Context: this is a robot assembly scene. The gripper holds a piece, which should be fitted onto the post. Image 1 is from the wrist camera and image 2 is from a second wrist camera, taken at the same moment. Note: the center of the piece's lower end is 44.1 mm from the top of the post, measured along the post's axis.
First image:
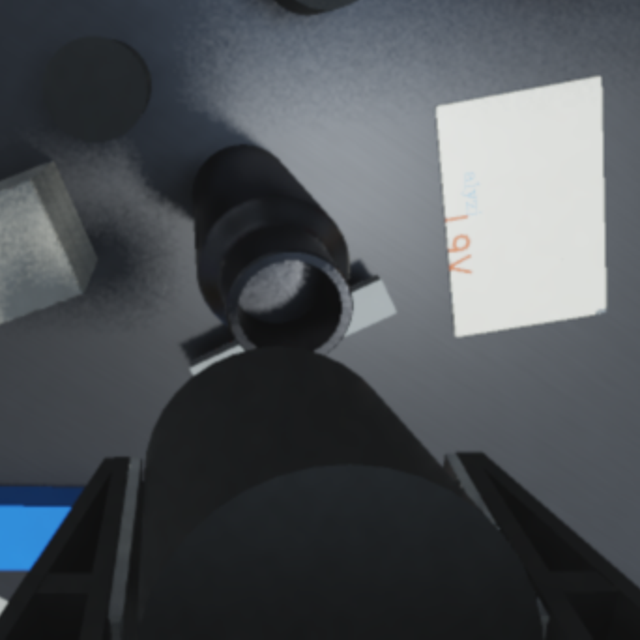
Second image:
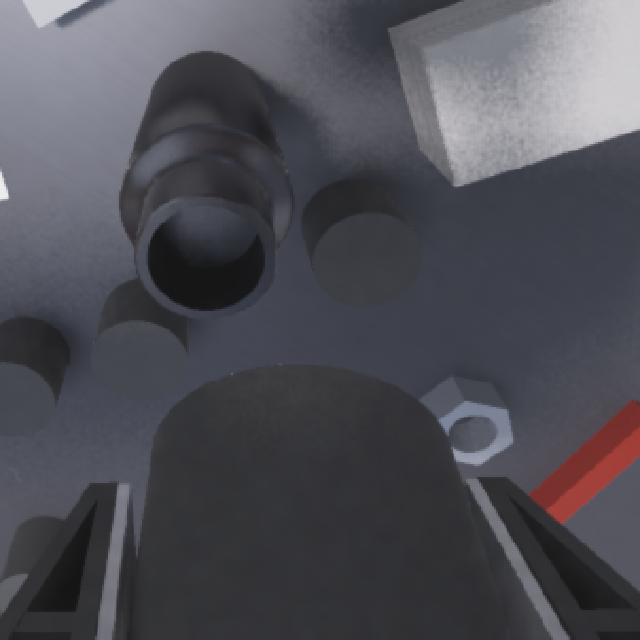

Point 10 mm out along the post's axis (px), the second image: (205, 291)
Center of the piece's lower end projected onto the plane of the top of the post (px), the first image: (239, 311)
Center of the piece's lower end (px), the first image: (274, 472)
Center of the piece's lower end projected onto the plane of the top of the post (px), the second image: (263, 260)

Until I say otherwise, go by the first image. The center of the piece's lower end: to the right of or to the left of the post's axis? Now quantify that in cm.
Left, 0.93 cm

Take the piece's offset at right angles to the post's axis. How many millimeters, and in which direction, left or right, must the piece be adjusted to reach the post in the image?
9.3 mm, right
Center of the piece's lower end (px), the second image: (297, 465)
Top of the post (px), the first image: (290, 310)
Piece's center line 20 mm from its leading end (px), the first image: (320, 604)
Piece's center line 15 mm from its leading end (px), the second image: (310, 621)

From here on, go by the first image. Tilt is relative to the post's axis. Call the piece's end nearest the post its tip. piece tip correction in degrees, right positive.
5
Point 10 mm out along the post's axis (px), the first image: (300, 334)
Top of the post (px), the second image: (205, 260)

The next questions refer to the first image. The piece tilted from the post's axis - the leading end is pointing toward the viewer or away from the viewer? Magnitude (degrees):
Away, 8°
